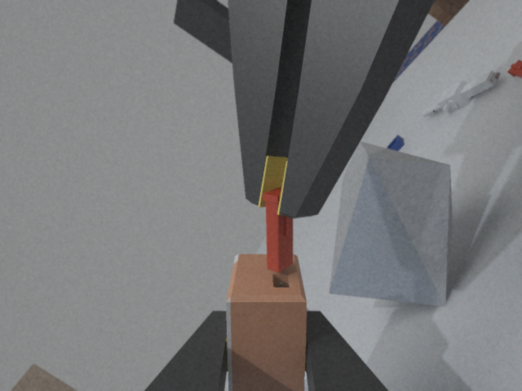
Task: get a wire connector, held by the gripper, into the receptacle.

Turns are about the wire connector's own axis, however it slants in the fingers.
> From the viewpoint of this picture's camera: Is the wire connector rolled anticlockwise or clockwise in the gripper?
anticlockwise
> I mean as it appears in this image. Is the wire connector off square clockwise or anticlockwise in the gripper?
anticlockwise
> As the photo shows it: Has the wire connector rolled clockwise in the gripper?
no
